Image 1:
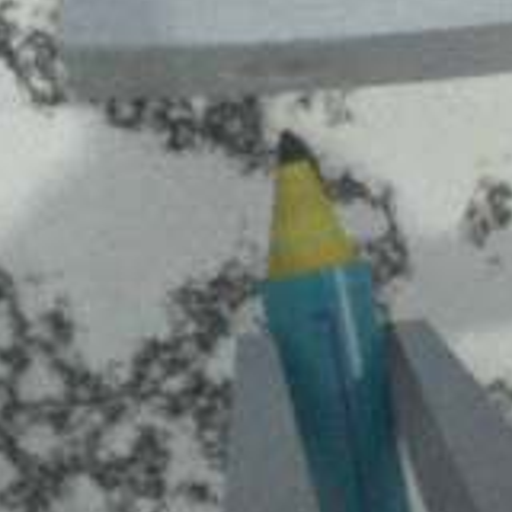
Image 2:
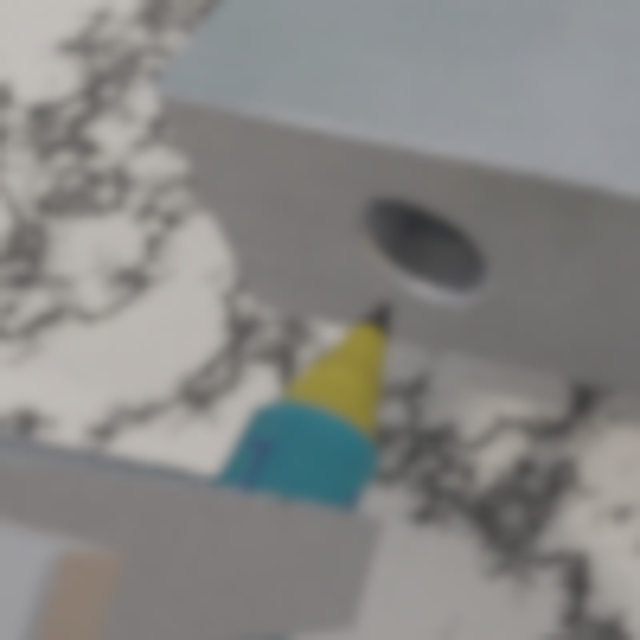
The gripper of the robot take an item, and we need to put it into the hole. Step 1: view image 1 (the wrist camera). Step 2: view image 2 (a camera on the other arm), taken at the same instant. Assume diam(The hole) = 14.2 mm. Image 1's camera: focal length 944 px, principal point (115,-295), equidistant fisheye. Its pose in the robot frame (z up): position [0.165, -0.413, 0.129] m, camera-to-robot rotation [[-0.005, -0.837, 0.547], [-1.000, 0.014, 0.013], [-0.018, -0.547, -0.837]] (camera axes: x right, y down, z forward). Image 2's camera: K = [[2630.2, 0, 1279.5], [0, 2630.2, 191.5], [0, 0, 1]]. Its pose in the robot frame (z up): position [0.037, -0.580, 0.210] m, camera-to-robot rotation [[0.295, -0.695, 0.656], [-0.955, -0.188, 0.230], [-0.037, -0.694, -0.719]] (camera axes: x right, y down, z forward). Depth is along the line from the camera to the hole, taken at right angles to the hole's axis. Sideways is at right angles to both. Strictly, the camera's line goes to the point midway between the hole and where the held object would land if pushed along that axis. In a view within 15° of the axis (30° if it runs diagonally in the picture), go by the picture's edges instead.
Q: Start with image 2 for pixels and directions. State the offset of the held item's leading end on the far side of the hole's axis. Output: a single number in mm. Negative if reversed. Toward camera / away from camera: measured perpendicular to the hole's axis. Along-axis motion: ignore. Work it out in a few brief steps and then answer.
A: Image 2: leading end at (386,305), hole at (423,251)
Image 1: leading end at (285,130), hole at (283,71)
Let g be the gap along the axis, d the offset away from image 2's camera, and s the offset to the right in image 2
s ≈ 0.1 mm
In image 2 it looks 6.6 mm out along the axis: 0.86 g + 0.52 d = 6.6
In image 1 it looks -0.1 mm across the axis (right is positive): -0.72 d + 0.7 s = -0.1
Solving: g = 7.5 mm, d = 0.2 mm
Answer: 0.2

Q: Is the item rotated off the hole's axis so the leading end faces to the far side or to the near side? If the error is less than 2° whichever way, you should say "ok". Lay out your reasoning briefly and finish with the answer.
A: If it were straight, the item would be seen about 60° from end-on
It's seen about 56° from end-on
Its rear end leans 60 - 56 = 4° to the near side, so its leading end points to the far side
Answer: far side

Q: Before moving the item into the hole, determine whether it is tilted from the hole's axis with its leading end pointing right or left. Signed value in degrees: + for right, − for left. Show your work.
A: Leading end at (386,305)
20 mm back along its center line: (305,458)
If it were straight, that would be at (280,453)
The difference has a component of 23.1 px right
At about 10.56 px/mm, that's 23.1 / 10.56 = 2.2 mm
Its rear end leans asin(2.2 / 20) = 6° that way, so its leading end points left
Answer: -6
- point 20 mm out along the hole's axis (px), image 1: (291,228)
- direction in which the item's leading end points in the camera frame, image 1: [-0.14, -0.83, 0.54]
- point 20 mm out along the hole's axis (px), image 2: (321,394)
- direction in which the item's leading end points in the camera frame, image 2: [0.16, -0.72, 0.68]
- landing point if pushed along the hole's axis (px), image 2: (423,253)
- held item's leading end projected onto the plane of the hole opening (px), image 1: (282,72)

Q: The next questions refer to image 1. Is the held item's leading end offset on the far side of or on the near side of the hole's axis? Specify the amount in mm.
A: 0.3 mm to the far side
